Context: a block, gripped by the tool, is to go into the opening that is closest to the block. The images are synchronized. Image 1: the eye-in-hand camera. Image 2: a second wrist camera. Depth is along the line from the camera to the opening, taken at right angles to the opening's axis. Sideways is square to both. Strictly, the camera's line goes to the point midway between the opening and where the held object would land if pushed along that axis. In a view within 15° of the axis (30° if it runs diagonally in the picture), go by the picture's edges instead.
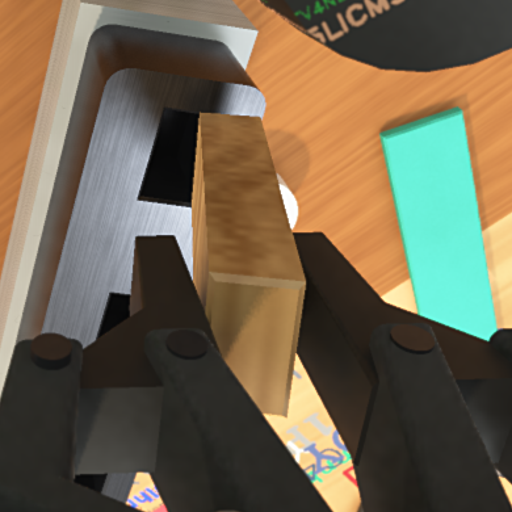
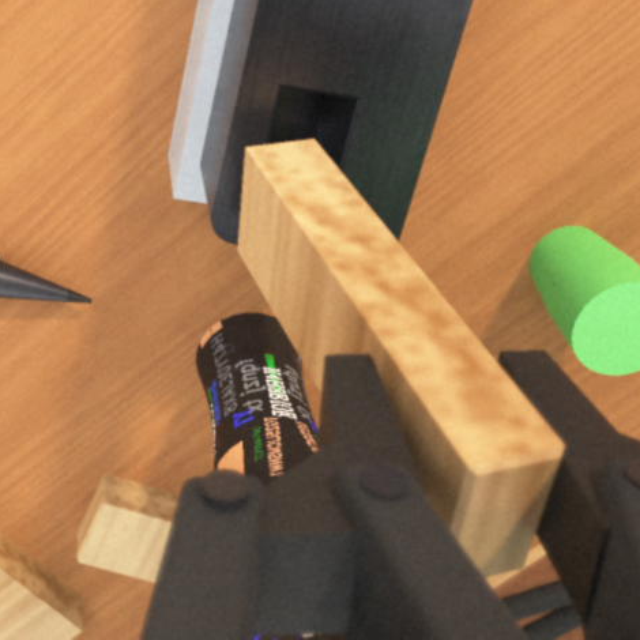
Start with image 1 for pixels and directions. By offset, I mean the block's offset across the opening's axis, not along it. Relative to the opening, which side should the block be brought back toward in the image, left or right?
Left

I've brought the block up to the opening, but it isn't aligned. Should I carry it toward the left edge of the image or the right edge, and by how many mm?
The left edge, 7.2 mm

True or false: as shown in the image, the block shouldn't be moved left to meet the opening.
False

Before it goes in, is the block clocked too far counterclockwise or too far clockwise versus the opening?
counterclockwise

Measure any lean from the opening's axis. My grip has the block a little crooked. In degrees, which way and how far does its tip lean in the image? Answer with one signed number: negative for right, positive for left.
-8°

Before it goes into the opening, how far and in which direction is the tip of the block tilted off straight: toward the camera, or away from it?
14° away from the camera
